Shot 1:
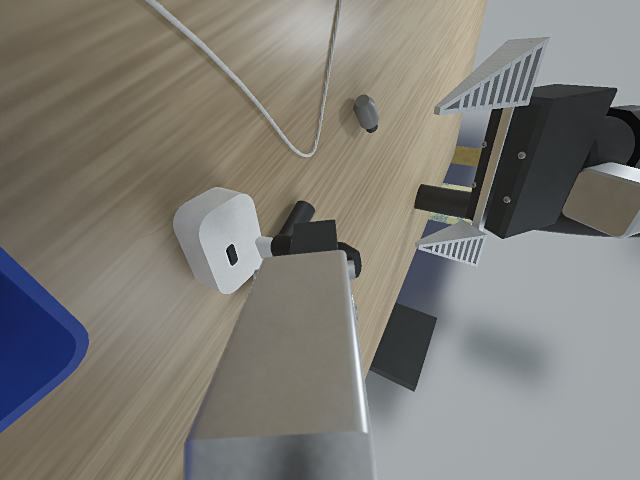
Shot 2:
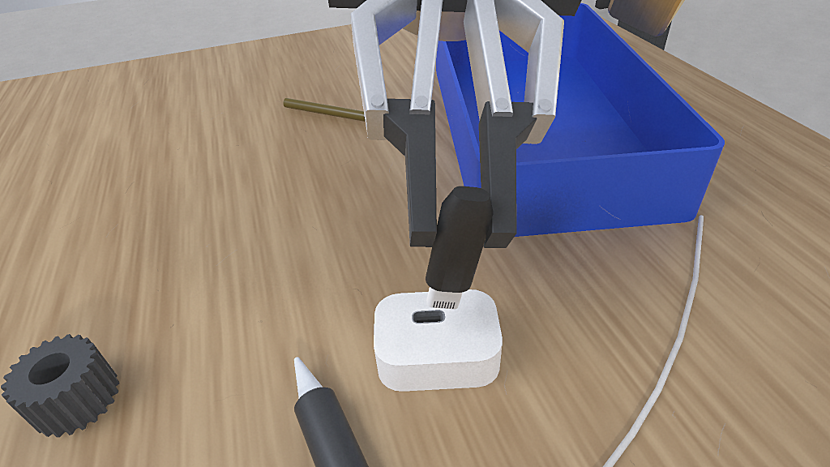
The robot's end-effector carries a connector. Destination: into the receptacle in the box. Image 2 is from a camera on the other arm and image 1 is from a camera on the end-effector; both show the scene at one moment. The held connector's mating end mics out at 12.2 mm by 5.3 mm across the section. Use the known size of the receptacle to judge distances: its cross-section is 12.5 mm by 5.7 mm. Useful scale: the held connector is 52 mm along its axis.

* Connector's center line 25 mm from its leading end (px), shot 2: (455, 255)
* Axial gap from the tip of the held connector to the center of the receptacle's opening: 15.1 mm
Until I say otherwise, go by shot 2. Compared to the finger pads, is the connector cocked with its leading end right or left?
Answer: Left
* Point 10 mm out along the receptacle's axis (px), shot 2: (427, 300)
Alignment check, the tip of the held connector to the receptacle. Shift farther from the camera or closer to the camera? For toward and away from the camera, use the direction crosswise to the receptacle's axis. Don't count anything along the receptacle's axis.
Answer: Farther
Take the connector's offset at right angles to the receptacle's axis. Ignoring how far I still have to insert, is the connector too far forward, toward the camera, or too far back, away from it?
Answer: It's too far forward.
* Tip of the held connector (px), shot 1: (261, 247)
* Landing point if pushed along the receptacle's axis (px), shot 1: (238, 239)
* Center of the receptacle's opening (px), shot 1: (232, 255)
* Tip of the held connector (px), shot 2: (442, 303)
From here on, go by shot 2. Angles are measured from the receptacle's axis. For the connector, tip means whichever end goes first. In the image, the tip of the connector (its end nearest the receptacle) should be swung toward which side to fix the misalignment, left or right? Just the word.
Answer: right
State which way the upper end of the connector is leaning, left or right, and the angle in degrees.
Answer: Right, 11 degrees
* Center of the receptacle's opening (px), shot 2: (428, 316)
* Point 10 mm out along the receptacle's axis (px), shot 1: (246, 260)
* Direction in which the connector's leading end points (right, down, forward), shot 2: [-0.14, 0.75, 0.64]
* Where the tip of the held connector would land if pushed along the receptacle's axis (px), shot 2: (443, 328)
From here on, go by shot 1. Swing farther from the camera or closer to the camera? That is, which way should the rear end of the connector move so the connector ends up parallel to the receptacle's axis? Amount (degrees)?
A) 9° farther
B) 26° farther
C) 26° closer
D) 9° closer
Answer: A
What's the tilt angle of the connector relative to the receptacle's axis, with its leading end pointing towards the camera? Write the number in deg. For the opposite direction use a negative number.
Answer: -9
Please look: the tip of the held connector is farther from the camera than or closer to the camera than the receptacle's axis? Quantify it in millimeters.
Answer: 0.1 mm farther
